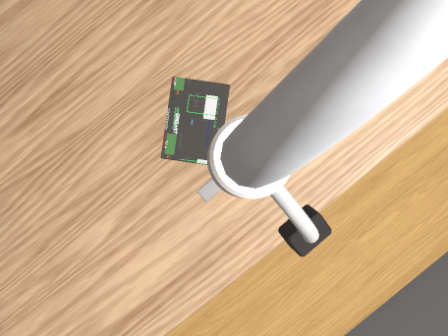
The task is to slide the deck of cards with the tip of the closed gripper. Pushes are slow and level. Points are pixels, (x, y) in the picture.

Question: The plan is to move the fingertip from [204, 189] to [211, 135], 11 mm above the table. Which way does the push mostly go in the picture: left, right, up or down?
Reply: up

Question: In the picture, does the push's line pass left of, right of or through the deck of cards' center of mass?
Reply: Right of it

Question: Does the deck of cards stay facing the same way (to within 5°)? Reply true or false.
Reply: false
